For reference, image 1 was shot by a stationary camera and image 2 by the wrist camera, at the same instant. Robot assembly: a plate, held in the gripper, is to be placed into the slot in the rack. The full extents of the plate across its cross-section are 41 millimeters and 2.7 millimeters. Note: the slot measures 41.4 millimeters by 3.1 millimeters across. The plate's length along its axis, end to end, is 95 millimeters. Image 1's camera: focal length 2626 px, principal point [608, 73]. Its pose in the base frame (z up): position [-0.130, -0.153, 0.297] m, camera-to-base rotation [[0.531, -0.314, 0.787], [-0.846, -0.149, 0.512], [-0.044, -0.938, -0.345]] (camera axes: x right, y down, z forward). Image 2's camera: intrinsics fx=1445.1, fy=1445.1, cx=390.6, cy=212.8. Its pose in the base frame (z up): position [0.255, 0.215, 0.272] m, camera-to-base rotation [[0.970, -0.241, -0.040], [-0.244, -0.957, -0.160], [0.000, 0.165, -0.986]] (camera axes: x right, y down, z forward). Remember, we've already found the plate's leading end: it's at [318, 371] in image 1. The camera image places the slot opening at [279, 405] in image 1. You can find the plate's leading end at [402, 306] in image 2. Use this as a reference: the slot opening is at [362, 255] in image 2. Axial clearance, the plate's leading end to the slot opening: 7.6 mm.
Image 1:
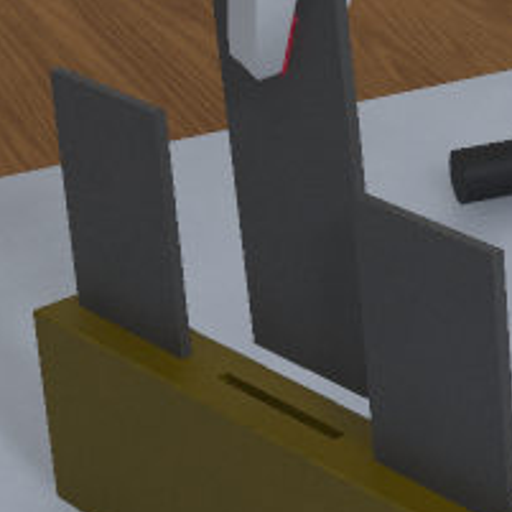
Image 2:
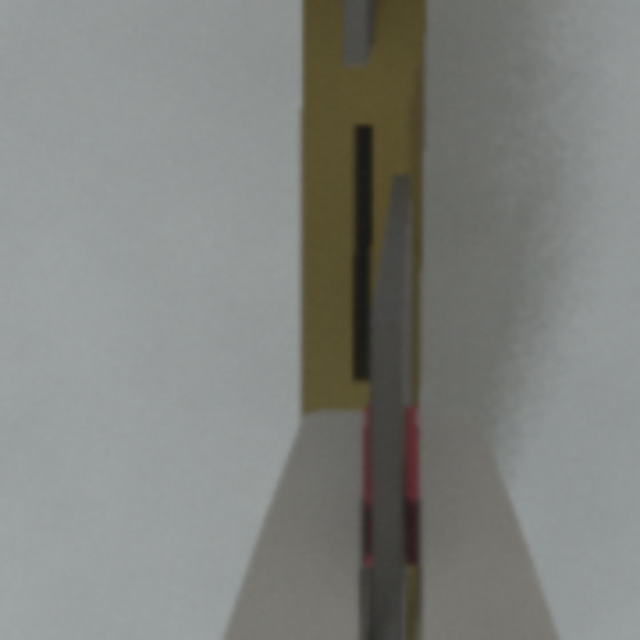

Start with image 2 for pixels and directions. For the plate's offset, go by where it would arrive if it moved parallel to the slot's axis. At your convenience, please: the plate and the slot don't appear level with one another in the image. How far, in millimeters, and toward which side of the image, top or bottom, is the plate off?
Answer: Toward the bottom, 6.4 mm

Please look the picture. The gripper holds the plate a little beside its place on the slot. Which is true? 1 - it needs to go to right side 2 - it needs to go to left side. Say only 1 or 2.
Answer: 2

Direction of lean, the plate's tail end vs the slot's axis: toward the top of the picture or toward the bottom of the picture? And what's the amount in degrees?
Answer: 0.0 deg

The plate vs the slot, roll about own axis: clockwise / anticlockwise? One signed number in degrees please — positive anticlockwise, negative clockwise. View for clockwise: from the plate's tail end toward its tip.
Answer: +0.6

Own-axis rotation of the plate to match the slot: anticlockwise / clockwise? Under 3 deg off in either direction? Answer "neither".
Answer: neither
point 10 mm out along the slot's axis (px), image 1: [274, 361]
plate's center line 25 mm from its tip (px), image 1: [306, 261]
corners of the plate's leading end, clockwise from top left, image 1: [254, 344], [264, 339], [387, 399], [376, 404]
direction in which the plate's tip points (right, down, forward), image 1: [0.06, 0.93, 0.36]
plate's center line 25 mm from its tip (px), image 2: [399, 347]
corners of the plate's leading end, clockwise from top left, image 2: [393, 173], [411, 173], [410, 434], [393, 434]
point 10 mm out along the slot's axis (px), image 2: [361, 268]
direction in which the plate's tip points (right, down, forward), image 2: [0.02, -0.17, 0.99]
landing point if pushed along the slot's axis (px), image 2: [401, 295]
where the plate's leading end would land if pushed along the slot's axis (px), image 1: [321, 404]
